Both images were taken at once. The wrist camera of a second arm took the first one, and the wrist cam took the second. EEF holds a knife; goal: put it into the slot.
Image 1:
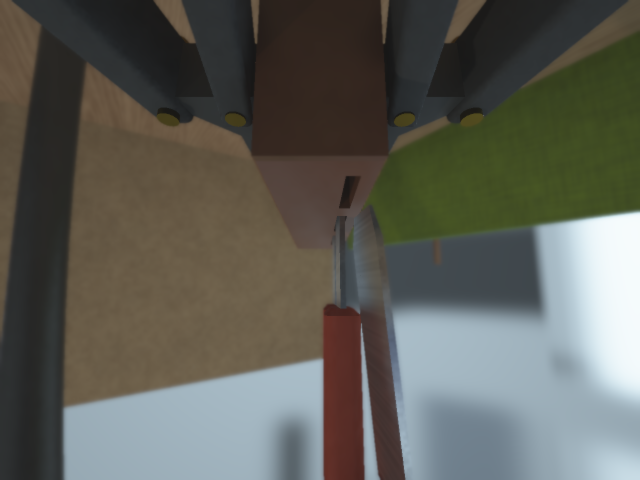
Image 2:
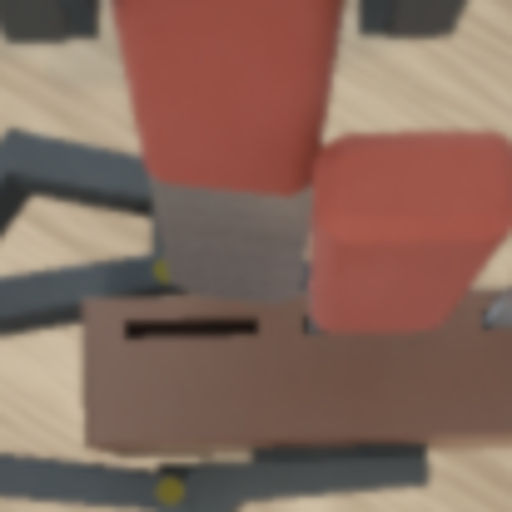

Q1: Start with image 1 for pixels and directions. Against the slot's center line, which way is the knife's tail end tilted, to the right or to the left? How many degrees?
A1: 5° right
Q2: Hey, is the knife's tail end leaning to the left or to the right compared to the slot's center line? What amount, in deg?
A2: 5° right
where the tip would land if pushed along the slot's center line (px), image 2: [235, 299]
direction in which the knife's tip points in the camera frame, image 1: [-0.09, -0.98, 0.15]
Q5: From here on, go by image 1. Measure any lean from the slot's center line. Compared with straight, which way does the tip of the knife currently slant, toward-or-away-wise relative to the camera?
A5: Toward the camera
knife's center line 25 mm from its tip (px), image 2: [234, 253]
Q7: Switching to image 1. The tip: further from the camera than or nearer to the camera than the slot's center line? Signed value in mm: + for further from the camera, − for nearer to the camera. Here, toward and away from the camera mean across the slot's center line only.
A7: 8
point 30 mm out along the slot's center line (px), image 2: [173, 298]
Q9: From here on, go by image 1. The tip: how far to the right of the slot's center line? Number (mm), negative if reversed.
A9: 3
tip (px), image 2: [235, 297]
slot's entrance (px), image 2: [191, 327]
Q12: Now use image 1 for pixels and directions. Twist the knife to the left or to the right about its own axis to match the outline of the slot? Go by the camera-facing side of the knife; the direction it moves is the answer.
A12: left
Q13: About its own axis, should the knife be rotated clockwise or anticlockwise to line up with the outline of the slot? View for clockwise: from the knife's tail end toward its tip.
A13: anticlockwise
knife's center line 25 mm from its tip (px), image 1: [374, 312]
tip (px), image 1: [362, 211]
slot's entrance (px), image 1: [348, 194]
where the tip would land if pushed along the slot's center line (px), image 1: [362, 204]
